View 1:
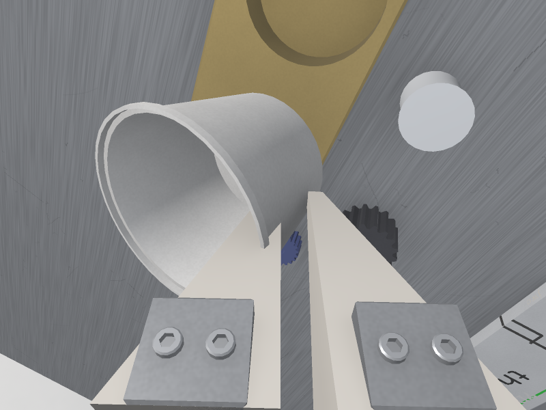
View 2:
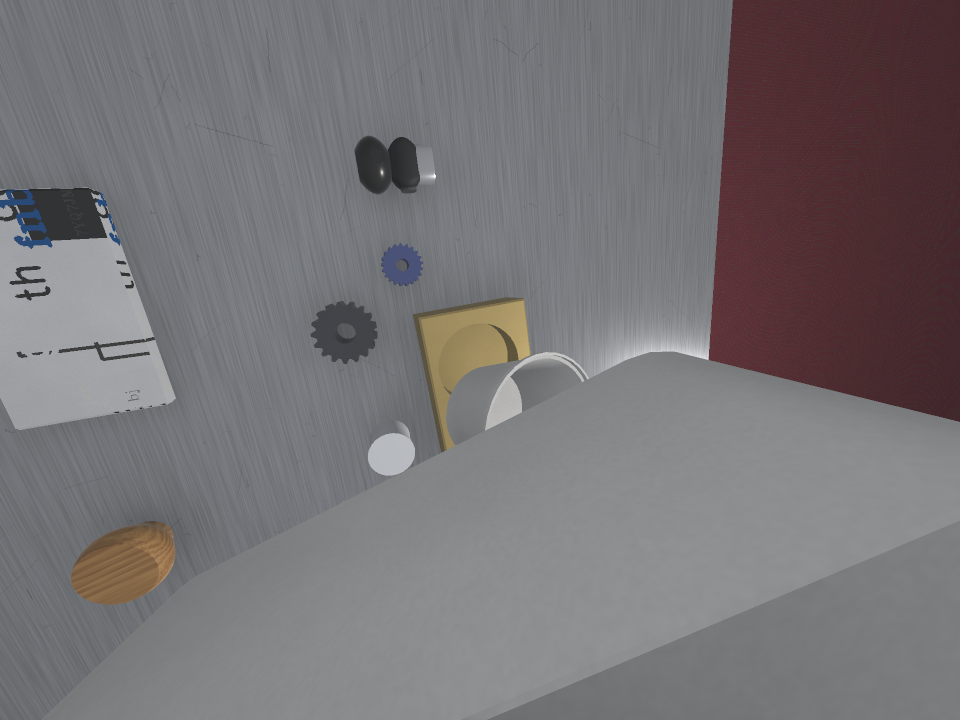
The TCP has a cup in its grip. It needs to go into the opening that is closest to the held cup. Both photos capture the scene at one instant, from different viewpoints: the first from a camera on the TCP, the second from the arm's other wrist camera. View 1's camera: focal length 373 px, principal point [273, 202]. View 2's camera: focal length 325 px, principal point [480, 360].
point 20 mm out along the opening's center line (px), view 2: [491, 373]

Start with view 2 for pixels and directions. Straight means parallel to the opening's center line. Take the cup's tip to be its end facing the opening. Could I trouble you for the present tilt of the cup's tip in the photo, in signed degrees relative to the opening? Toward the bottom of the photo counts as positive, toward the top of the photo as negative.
+8.6°

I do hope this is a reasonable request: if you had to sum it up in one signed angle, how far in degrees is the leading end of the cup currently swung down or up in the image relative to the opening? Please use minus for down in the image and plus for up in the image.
-8.6°
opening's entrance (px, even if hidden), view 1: [254, 149]
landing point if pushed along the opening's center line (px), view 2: [470, 393]
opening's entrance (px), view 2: [480, 365]
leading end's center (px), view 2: [487, 411]
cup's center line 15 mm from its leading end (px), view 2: [505, 417]

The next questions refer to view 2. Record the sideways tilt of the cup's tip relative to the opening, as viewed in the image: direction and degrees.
Left, 15.7°

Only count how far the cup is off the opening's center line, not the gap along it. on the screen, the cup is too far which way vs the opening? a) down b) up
a

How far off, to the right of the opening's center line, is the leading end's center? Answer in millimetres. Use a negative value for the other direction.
-6.2

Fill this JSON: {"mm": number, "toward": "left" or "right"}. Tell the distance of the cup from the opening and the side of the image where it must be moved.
{"mm": 6.2, "toward": "right"}
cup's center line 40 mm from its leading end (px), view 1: [178, 214]
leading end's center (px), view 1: [263, 160]
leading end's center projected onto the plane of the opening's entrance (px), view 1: [284, 128]

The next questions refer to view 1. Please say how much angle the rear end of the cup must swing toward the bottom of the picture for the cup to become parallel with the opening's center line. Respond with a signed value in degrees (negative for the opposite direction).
0.2
